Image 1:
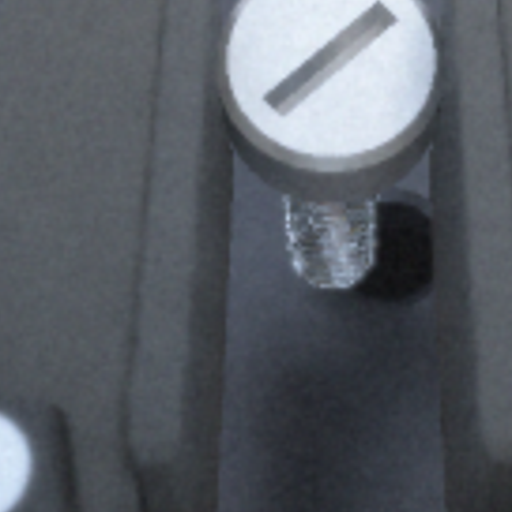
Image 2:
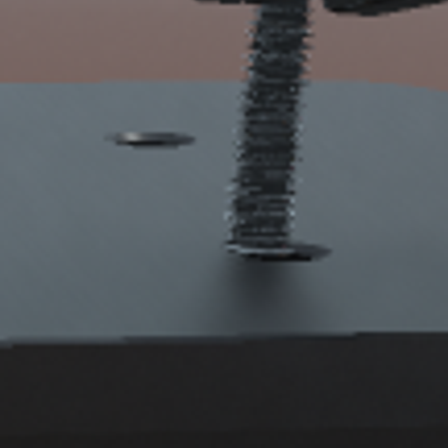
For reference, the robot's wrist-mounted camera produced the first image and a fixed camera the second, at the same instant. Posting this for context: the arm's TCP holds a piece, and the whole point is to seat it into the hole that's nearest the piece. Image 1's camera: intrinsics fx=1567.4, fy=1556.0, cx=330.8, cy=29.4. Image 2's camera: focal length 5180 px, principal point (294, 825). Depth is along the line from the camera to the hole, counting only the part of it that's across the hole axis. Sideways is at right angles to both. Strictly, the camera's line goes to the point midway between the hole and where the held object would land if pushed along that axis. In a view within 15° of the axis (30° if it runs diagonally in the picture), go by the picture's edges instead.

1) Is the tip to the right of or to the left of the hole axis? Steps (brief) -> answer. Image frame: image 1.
Tip at (331, 249), hole at (388, 247)
Gap along the axis ≈ 0.5 mm
Pushed straight in, it lands at (332, 251)
Its miss has a component of 52.6 px left
Scale that way ≈ 14.29 px/mm
Offset = 52.6 / 14.29 = 3.7 mm
Final answer: left
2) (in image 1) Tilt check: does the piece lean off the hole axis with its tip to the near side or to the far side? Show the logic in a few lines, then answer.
If it were straight, the piece would be seen about 18° from end-on
It's seen about 15° from end-on
Its tail end leans 18 - 15 = 3° to the near side, so its tip points to the far side
Final answer: far side
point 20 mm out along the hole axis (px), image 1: (349, 152)
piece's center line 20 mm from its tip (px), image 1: (331, 157)
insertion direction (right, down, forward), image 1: [0.15, 0.40, 0.90]
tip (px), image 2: (256, 251)
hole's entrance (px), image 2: (279, 251)
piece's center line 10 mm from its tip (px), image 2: (269, 128)
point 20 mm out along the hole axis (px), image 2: (285, 6)
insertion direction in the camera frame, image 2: [-0.02, 0.96, 0.28]
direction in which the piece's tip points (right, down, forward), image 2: [-0.11, 0.98, 0.17]
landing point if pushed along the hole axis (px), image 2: (256, 258)
